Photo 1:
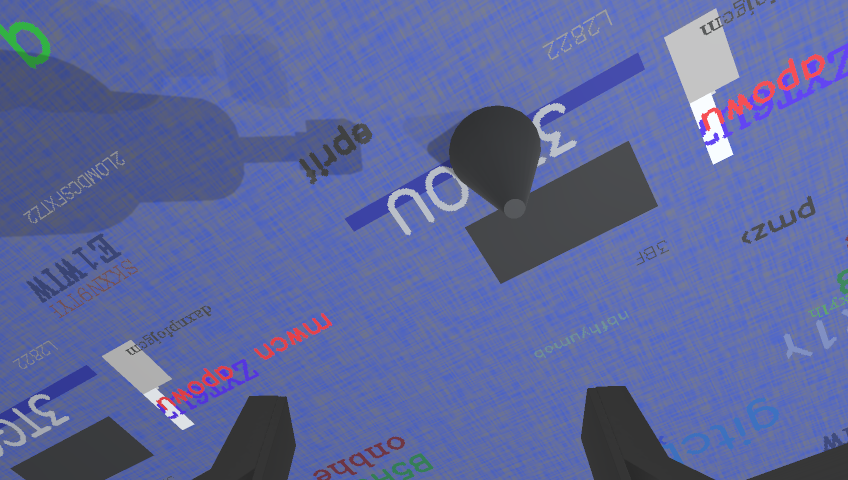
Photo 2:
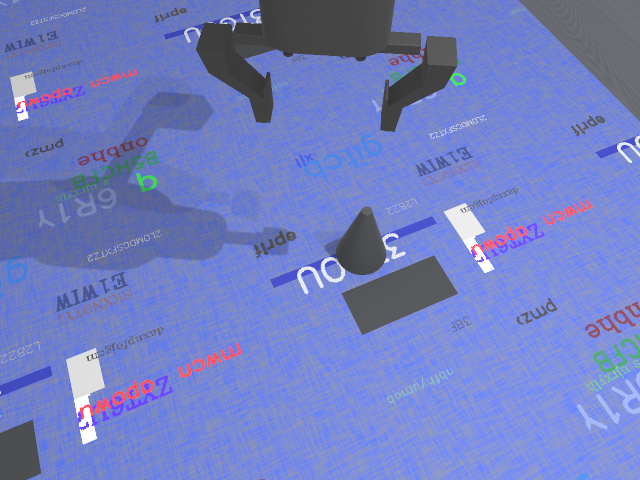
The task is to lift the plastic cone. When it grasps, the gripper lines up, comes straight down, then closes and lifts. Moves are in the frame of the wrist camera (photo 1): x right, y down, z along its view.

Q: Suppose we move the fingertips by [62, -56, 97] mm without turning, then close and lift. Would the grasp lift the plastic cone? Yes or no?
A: No

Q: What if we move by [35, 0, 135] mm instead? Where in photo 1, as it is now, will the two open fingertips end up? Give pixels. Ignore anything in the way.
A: [438, 326] and [577, 322]
